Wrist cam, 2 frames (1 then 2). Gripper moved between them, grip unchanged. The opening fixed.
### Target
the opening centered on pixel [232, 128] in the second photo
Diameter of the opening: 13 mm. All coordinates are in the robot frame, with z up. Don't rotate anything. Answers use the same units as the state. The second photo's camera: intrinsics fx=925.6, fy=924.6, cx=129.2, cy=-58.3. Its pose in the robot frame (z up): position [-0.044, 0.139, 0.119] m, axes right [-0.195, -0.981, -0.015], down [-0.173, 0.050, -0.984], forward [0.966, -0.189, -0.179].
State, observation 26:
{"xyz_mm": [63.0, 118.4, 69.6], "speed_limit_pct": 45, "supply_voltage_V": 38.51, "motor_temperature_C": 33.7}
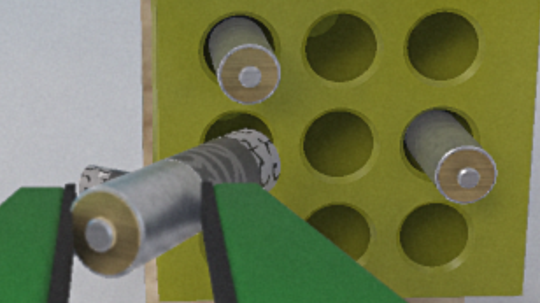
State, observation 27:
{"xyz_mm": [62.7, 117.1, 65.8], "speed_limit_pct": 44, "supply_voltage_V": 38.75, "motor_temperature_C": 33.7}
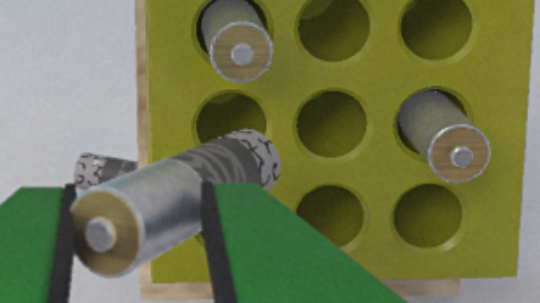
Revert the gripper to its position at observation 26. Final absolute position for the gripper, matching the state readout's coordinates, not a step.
[63.0, 118.4, 69.6]
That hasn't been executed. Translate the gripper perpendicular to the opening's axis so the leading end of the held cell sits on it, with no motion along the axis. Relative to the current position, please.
[0.0, -0.1, -4.1]
